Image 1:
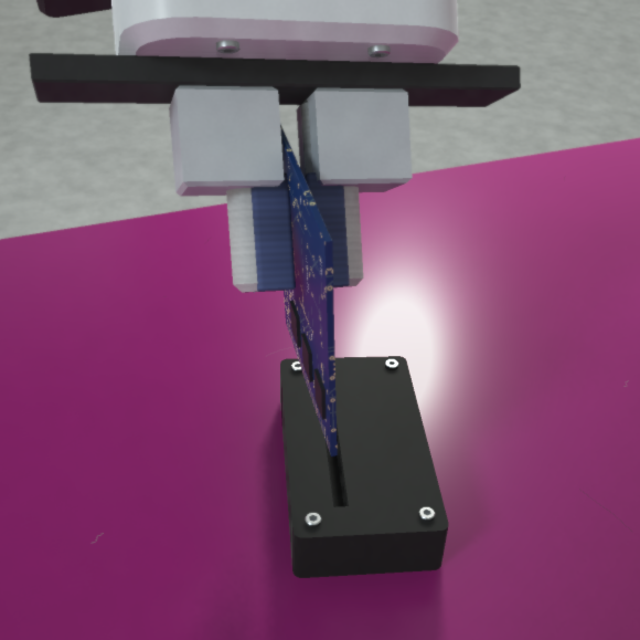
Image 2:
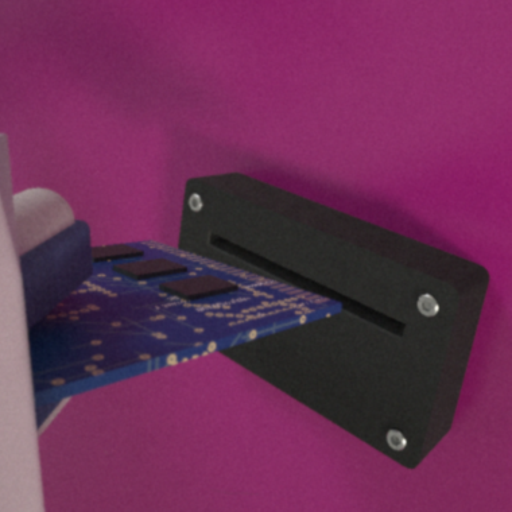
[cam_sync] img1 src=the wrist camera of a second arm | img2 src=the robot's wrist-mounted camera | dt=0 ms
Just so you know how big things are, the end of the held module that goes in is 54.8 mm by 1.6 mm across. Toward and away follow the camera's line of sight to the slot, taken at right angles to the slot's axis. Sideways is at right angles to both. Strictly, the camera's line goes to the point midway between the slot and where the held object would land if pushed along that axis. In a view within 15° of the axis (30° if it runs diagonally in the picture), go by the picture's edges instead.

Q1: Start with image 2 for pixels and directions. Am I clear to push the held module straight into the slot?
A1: No. Swing the held module's rear end 5.9° toward the bottom of the picture and 2.1° nearer to the camera, pivoting on its leading end. Roll it 9.2° clockwise, as seen from its rear end. Shift the held module 0.006 m toward the bottom of the picture and 0.003 m further from the camera. Then push it straight in.
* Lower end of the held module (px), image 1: [309, 384]
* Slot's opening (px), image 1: [331, 435]
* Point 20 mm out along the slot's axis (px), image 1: [334, 382]
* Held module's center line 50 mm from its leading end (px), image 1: [301, 233]
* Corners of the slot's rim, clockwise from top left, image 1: [318, 376], [328, 376], [346, 505], [335, 505]
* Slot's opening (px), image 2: [295, 279]
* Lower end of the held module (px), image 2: [233, 270]
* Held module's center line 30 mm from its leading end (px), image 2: [89, 297]
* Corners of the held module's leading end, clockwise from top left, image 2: [154, 240], [339, 301], [338, 310], [153, 247]
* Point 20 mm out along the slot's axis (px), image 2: [232, 304]
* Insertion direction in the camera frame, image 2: [0.57, -0.10, 0.82]
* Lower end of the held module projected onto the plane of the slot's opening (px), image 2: [296, 250]
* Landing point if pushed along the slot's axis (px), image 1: [308, 438]
